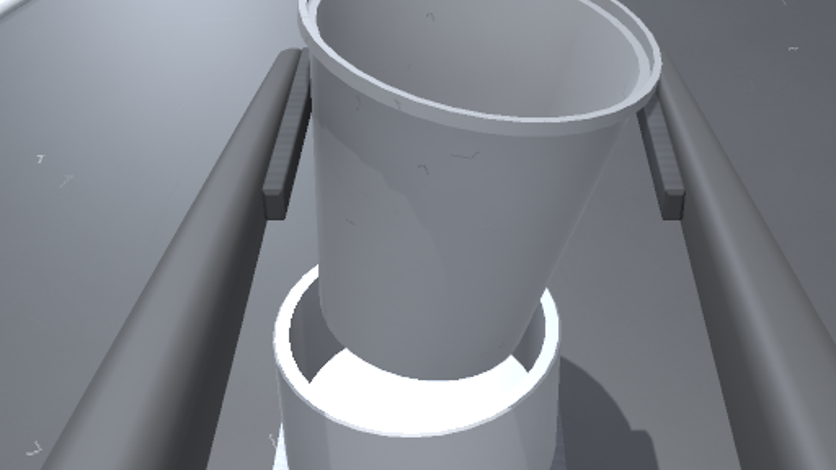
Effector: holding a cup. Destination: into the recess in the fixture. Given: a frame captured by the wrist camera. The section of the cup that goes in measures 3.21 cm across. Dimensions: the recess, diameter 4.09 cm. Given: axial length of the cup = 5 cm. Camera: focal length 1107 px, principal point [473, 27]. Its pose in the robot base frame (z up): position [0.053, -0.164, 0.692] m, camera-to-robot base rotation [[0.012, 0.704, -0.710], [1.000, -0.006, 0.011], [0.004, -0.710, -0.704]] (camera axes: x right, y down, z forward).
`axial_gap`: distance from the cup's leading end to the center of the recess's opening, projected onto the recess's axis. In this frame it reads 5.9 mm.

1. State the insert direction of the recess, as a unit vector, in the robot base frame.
[0.29, 0.00, -0.96]
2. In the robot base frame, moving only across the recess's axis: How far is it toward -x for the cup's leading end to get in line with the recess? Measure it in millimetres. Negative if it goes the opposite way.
2.2
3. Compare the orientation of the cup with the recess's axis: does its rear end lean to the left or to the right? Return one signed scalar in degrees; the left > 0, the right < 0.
-10
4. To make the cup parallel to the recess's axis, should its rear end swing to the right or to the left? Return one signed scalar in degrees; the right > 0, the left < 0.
-10
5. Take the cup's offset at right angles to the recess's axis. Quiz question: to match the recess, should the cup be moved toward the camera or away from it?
Away from it
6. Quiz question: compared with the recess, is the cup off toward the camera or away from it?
Toward it
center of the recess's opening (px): [417, 321]
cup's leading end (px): [423, 303]
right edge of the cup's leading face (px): [523, 313]
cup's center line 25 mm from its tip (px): [450, 172]
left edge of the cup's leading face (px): [320, 293]
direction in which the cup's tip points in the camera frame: [-0.18, 0.87, 0.45]
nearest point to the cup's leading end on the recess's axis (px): [417, 293]
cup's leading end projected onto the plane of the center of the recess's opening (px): [424, 332]
